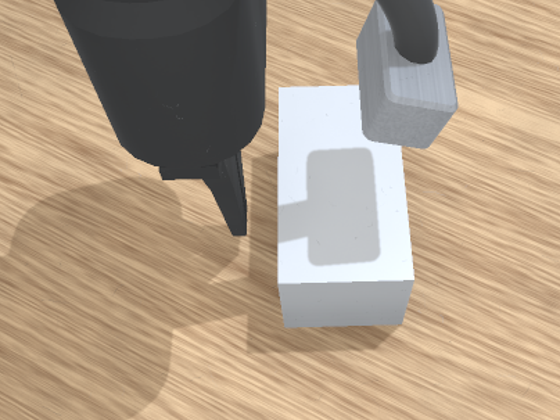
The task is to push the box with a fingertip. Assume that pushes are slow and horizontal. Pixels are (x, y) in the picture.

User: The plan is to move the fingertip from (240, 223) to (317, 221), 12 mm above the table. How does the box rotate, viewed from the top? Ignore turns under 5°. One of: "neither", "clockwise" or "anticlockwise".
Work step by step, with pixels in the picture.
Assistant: In the picture, it goes mostly right.
The center of mass is at (340, 205). Projected to the push's height, it's at (339, 218).
The push's line passes through the center of mass.
Pushing right, through the center of mass, slides it with almost no turn.
Answer: neither
